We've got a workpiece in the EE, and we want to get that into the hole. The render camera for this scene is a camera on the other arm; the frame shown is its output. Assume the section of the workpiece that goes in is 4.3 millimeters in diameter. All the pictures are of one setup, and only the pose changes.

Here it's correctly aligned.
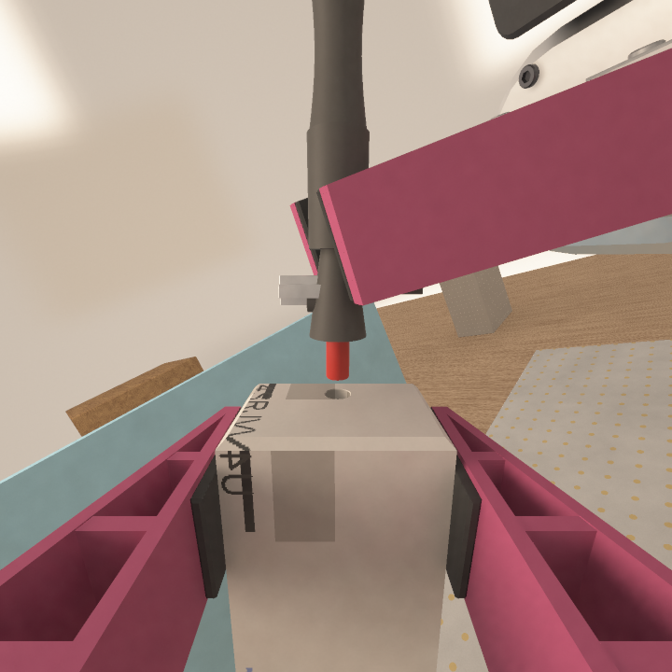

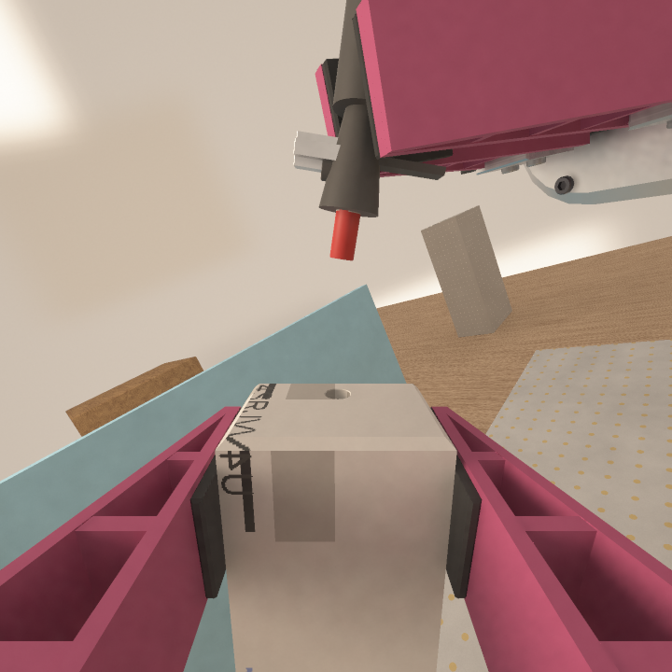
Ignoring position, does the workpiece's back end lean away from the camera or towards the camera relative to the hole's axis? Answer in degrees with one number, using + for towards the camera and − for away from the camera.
1.5

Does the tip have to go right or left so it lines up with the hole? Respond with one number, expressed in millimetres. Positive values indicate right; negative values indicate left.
-0.6

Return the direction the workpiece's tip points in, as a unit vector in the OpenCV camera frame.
[-0.15, 0.96, 0.25]

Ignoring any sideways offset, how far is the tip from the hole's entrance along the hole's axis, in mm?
25.1 mm
